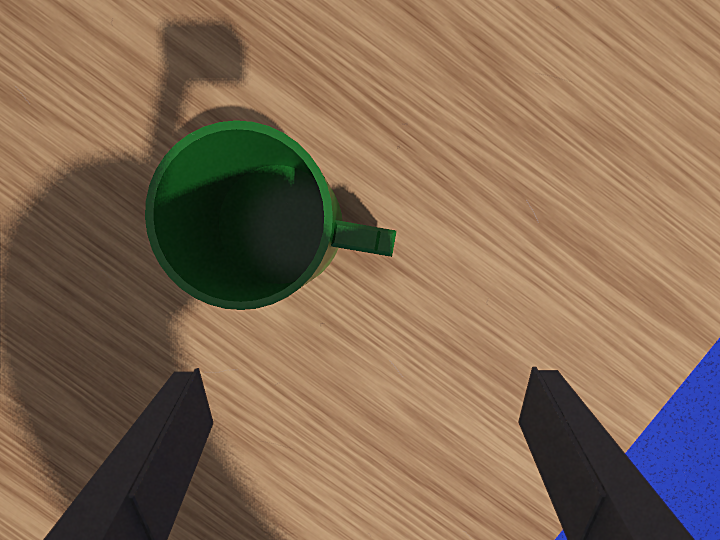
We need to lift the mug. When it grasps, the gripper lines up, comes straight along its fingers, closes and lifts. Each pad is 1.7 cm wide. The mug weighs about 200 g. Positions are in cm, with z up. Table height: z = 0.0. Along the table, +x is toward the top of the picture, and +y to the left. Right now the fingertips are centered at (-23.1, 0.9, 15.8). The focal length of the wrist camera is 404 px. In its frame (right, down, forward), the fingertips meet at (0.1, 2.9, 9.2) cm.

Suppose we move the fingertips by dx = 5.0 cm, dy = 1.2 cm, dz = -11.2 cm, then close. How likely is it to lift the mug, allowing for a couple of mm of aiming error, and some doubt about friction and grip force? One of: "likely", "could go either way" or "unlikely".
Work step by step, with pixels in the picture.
Open fingertips: (267, 213) and (412, 212)
Their height above the table: 4.5 cm
Way in: clear.
The fingers overlap it by 4.2 cm from their tips.
Width at the pads: 3.8 cm
Once gripped, the pads press on it about 10° from head-on.
Weight: about 200 g
Center of mass: (276, 224)
The pads can hold that.
Answer: likely
